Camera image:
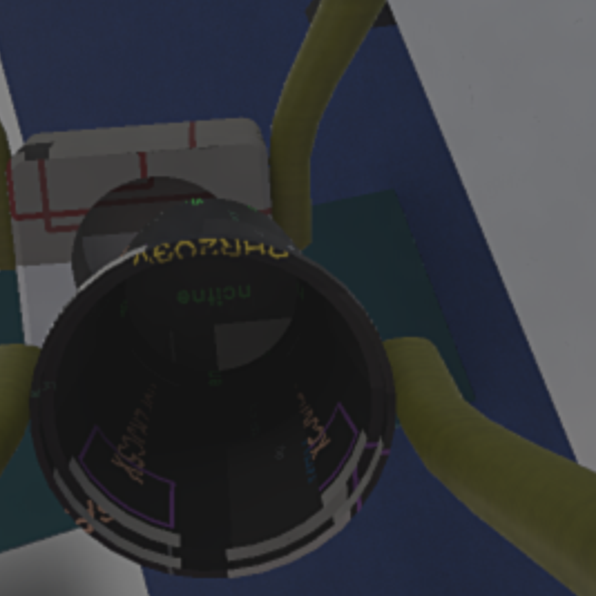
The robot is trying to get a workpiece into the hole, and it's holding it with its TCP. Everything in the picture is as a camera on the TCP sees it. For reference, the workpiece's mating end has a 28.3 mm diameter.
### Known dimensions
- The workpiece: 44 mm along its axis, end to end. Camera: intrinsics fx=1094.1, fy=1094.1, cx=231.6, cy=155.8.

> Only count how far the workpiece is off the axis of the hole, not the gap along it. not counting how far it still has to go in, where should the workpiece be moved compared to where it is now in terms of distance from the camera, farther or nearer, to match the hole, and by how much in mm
farther, 3.0 mm
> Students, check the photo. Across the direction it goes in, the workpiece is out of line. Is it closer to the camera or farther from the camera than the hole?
Closer
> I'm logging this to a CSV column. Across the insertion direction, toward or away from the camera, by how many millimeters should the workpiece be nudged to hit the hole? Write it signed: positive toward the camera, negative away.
-3.0
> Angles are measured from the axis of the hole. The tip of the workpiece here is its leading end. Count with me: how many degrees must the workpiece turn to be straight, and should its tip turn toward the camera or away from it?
2 degrees, away from the camera.
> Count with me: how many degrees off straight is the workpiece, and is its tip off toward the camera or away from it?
2 degrees, toward the camera.
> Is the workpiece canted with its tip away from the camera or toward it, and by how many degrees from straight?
Tip toward the camera, 2°
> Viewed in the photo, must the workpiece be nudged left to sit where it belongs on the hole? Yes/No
Yes
